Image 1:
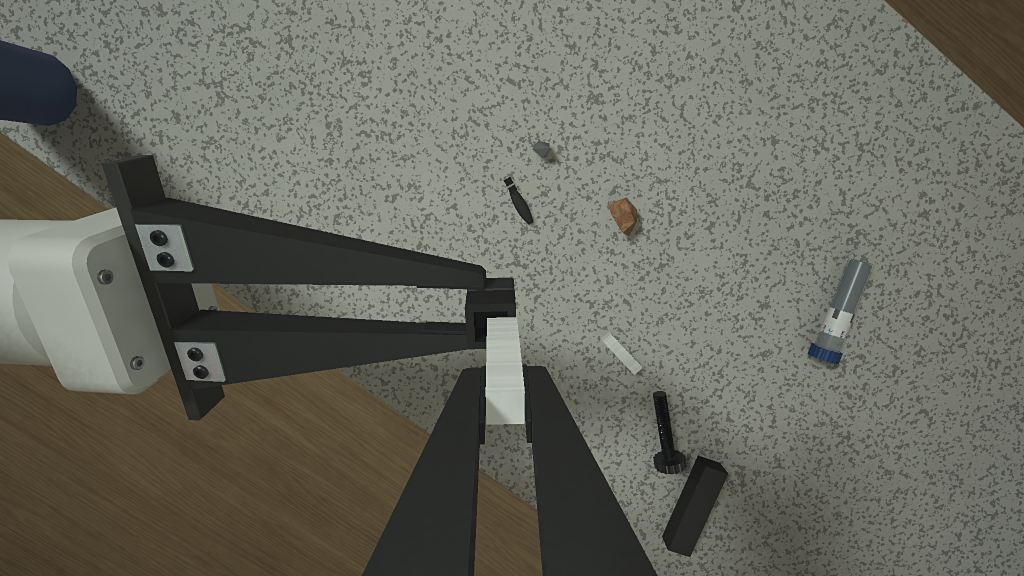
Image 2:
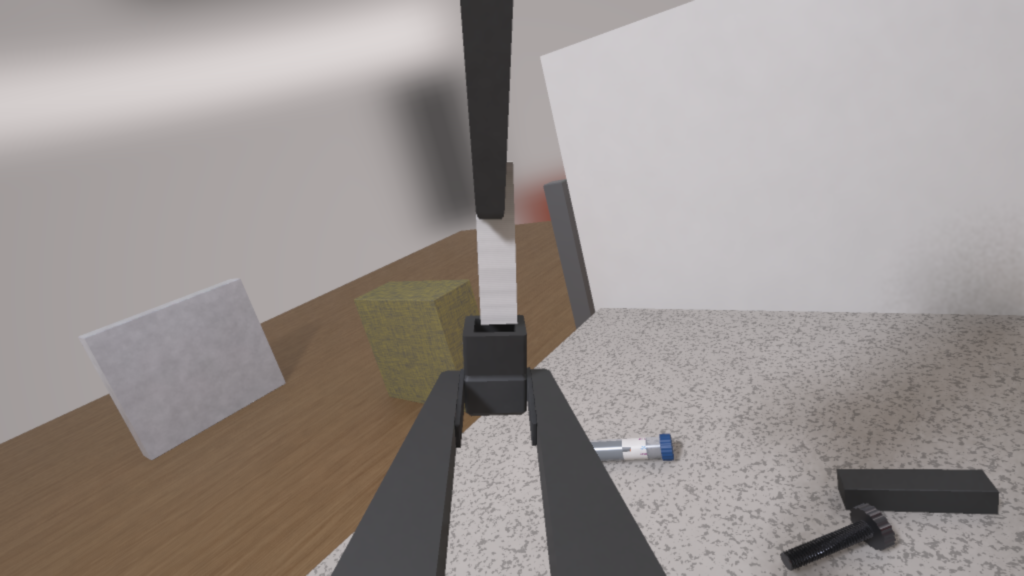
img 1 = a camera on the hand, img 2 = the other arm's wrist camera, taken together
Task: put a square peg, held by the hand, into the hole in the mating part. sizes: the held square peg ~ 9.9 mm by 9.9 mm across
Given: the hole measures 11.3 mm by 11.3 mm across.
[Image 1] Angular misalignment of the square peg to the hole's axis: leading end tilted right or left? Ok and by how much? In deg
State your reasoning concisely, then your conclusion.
Leading end at [502, 330]
30 mm back along its center line: [504, 380]
If it were straight, that would be at [503, 382]
The difference has a component of 1.0 px right
At about 3.57 px/mm, that's 1.0 / 3.57 = 0.3 mm
Its back end leans asin(0.3 / 30) = 1° that way, so its leading end points left
=> 1° left

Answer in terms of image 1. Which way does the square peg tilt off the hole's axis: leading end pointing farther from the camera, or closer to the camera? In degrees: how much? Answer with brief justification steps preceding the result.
Leading end at [502, 330]
30 mm back along its center line: [504, 380]
If it were straight, that would be at [503, 382]
The difference has a component of 1.5 px closer to the camera
At about 3.01 px/mm, that's 1.5 / 3.01 = 0.5 mm
Its back end leans asin(0.5 / 30) = 1° that way, so its leading end points farther from the camera
=> 1° farther

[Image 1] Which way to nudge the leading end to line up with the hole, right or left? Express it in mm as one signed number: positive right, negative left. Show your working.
Leading end at [502, 330], hole at [491, 326]
Gap along the axis ≈ 0.7 mm
Pushed straight in, it lands at [502, 329]
Its miss has a component of 11.0 px right
Scale that way ≈ 2.99 px/mm
Offset = 11.0 / 2.99 = 3.7 mm
=> -3.7

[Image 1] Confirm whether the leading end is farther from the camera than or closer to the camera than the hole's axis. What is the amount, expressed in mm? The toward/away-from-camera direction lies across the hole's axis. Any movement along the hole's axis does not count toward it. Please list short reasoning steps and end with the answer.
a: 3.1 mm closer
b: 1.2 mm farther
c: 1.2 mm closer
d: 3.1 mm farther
Image 1: leading end at [502, 330], hole at [491, 326]
Image 2: leading end at [499, 318], hole at [494, 325]
Let g be the gap along the axis, d the offset away from image 1's camera, and s the offset to the right in image 1
s ≈ 3.7 mm
In image 1 it looks 1.3 mm out along the axis: 0.47 g + 0.88 d - 0.02 s = 1.3
In image 2 it looks 1.9 mm out along the axis: 0.94 g - 0.01 d + 0.34 s = 1.9
Solving: g = 0.7 mm, d = 1.2 mm
=> b
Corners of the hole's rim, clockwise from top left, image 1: [473, 312], [507, 311], [508, 341], [475, 342]
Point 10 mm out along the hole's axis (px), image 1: [490, 341]
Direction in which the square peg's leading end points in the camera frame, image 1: [-0.04, -0.39, 0.92]
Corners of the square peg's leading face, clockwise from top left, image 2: [482, 313], [516, 312], [517, 323], [480, 324]
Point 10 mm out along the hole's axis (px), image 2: [494, 290]
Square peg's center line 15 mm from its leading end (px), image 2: [497, 266]
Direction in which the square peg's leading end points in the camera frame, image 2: [0.03, 0.97, 0.26]
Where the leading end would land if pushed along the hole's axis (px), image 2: [499, 320]

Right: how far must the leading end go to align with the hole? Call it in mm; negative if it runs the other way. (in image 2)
-1.3
